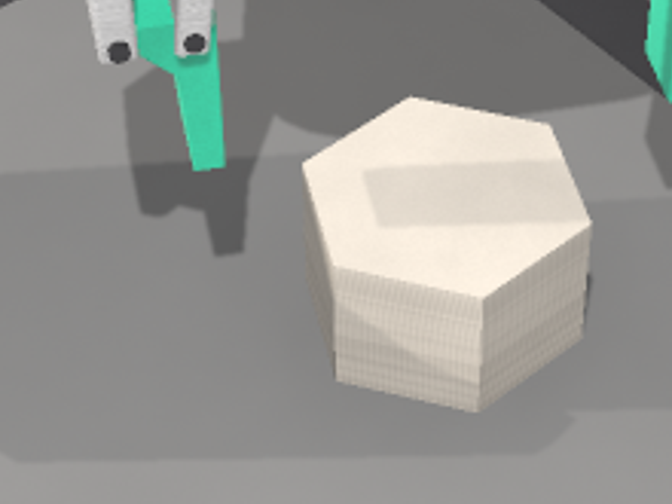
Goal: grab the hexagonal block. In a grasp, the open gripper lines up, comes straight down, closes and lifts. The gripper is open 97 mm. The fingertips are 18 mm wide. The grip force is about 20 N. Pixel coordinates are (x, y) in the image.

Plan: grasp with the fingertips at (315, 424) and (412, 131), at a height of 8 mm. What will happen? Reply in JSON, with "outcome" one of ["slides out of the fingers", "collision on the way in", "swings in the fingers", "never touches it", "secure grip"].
{"outcome": "secure grip"}
